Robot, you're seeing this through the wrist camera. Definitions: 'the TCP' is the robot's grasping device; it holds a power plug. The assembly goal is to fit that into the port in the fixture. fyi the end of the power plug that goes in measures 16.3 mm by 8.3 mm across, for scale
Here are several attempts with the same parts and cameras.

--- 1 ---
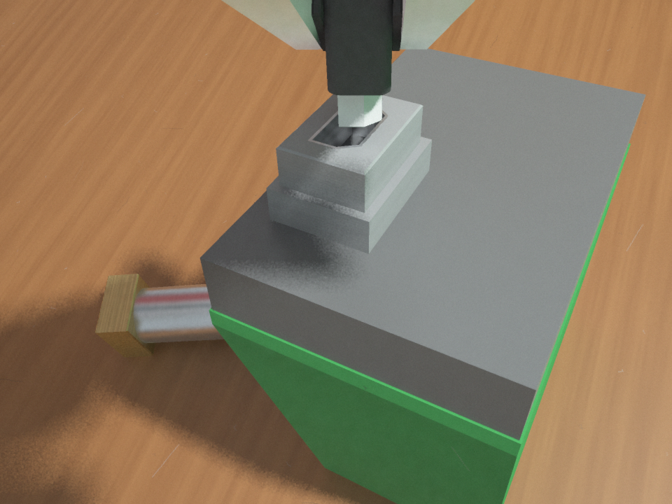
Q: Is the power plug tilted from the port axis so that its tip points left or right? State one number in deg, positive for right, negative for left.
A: 1
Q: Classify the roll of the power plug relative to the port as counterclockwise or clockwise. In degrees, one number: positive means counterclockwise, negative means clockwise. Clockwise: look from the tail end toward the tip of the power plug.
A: 24
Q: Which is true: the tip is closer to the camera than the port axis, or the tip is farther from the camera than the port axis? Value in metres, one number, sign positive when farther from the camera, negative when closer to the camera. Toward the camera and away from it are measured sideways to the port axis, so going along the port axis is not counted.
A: 0.0033
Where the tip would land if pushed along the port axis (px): (361, 115)

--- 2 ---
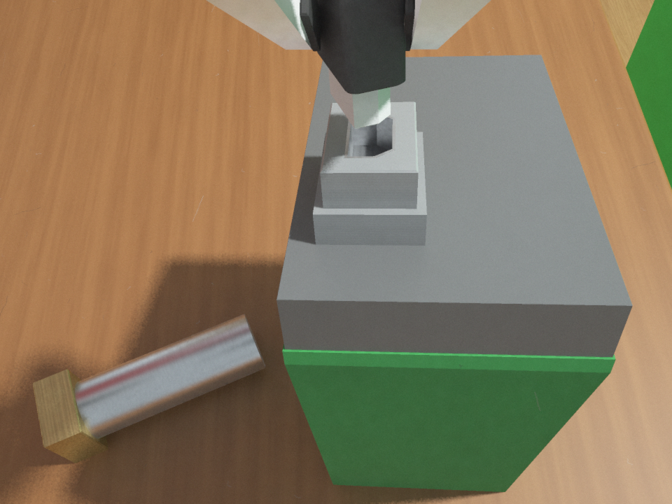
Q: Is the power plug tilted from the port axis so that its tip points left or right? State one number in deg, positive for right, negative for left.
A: 1
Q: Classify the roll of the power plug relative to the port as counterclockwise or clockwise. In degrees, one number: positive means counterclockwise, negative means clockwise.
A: 21
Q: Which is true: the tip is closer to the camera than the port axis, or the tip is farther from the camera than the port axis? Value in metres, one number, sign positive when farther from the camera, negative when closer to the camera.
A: -0.0023
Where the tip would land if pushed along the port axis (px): (362, 139)

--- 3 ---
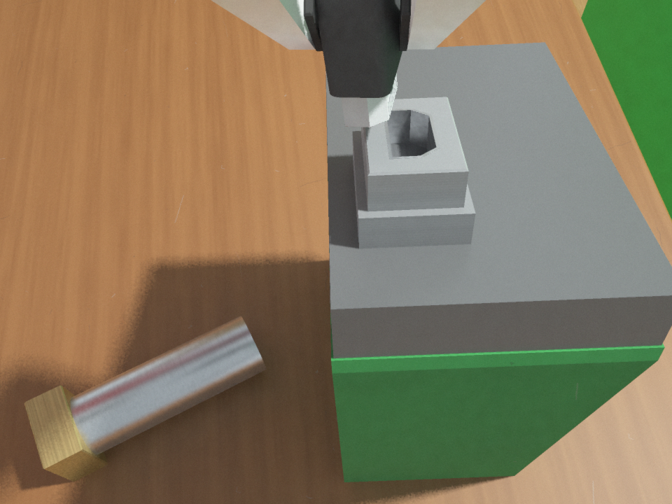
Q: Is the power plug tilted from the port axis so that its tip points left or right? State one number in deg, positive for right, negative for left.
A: 5
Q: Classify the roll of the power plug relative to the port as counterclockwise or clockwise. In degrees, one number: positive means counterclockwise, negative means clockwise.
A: -14
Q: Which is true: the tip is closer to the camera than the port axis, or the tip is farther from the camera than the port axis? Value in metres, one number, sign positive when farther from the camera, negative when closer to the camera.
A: 0.0017
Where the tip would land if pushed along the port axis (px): (373, 127)

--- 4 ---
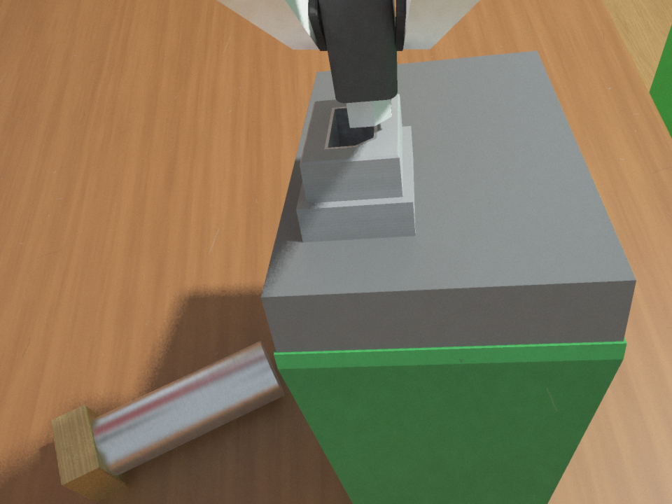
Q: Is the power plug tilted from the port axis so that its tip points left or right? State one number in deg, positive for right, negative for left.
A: 1
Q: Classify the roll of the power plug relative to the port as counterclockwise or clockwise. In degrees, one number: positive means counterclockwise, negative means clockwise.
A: 0
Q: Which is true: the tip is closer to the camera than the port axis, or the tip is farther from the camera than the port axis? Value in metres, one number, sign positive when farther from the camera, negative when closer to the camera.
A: 0.0017
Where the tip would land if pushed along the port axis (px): (373, 119)

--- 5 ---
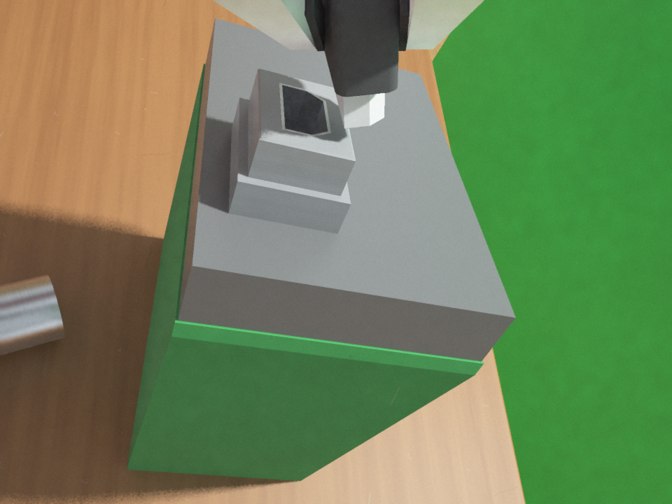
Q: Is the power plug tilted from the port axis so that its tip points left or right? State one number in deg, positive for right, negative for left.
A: 20
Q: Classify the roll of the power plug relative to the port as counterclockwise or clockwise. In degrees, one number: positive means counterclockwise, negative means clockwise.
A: 2
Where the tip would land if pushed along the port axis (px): (350, 127)

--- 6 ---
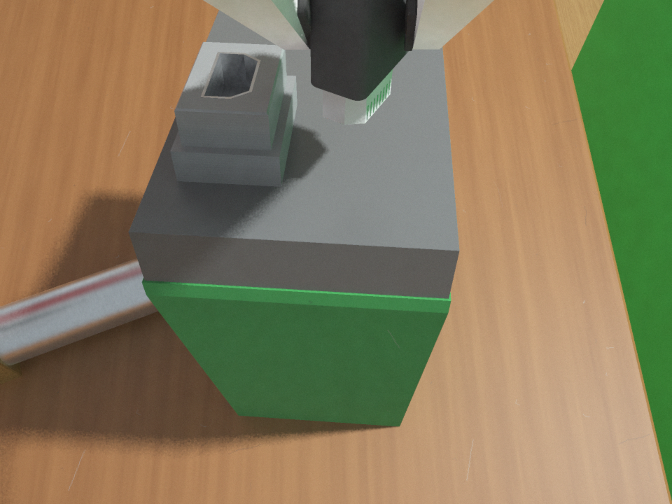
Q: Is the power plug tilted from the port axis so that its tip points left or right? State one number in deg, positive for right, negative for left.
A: -1
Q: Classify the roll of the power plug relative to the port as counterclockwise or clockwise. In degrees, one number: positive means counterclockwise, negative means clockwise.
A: -25
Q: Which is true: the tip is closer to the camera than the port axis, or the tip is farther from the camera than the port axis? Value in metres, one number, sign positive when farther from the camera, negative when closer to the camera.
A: -0.0136
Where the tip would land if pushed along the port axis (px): (359, 106)

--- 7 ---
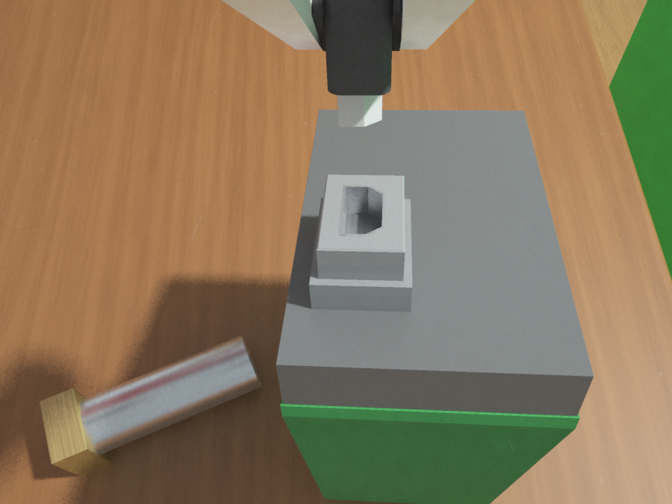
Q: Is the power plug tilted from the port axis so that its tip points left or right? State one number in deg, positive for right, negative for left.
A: 0
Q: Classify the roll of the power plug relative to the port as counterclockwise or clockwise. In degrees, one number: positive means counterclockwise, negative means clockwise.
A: 0
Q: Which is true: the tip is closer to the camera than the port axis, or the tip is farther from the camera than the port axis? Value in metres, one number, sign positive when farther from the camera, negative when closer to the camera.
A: 0.0000
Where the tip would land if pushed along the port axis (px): (362, 209)
